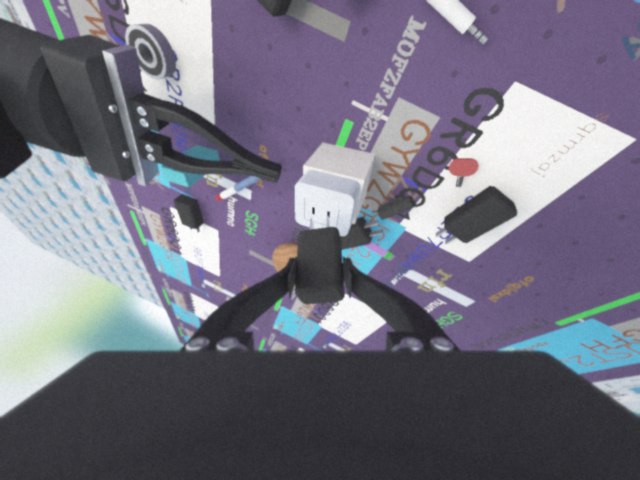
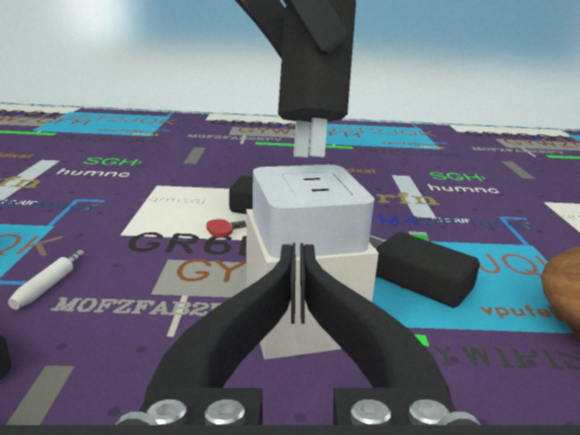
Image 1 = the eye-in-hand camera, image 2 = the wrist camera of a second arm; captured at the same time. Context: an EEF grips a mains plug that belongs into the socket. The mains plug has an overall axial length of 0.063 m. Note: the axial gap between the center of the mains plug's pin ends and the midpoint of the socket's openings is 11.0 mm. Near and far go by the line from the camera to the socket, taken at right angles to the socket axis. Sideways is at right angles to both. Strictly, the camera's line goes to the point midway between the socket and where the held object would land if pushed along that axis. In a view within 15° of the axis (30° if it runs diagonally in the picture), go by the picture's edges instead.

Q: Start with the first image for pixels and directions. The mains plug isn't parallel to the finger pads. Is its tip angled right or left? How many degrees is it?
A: 0 degrees

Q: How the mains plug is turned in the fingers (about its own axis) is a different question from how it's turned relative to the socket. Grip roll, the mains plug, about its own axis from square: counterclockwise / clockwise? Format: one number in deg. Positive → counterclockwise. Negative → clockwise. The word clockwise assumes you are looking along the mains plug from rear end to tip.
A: 12

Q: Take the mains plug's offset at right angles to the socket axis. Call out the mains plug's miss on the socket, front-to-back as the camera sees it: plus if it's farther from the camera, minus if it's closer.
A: -3.8 mm

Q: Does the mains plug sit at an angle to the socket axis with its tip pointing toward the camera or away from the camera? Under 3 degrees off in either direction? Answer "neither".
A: neither

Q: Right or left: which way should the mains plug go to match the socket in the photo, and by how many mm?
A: Left, 2.0 mm

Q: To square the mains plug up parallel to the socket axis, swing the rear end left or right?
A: left

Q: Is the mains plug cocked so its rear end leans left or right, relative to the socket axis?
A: right

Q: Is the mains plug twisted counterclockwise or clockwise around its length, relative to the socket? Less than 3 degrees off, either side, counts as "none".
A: counterclockwise

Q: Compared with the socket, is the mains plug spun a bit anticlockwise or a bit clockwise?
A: anticlockwise
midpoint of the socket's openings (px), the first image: (320, 212)
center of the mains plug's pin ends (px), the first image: (320, 219)
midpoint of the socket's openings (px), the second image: (315, 184)
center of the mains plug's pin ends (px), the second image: (308, 156)
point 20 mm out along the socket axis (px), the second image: (319, 137)
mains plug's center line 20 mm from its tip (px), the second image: (312, 107)
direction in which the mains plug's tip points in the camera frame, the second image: [-0.07, 1.00, 0.05]
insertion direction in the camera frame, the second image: [-0.05, 0.91, 0.41]
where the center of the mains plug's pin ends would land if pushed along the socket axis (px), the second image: (307, 182)
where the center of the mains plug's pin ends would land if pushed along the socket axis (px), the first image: (324, 210)
